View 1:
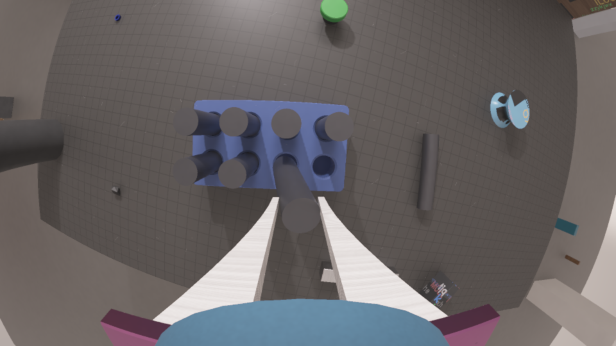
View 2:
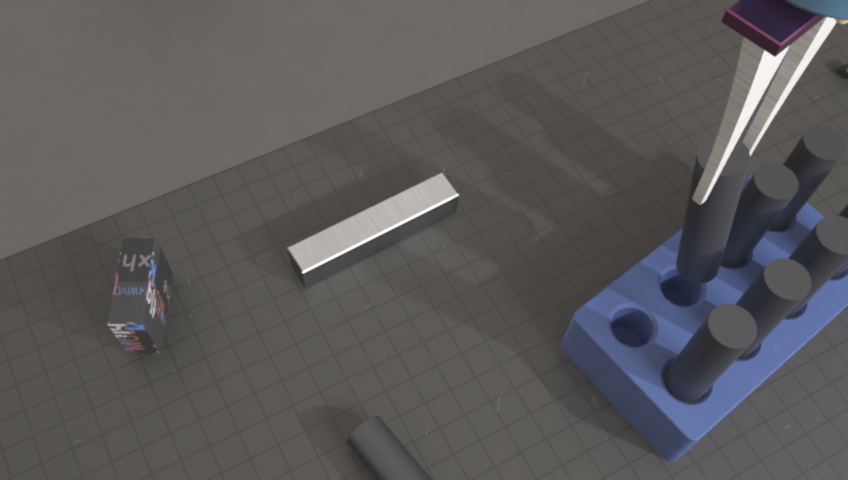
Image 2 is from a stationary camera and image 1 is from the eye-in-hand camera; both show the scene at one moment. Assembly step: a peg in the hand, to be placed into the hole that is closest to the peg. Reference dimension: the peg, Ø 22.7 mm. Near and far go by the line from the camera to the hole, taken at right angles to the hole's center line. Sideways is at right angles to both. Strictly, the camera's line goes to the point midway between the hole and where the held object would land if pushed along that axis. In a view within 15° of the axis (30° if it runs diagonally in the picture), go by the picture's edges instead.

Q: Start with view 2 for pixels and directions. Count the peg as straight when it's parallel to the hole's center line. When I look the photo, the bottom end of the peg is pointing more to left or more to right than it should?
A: right
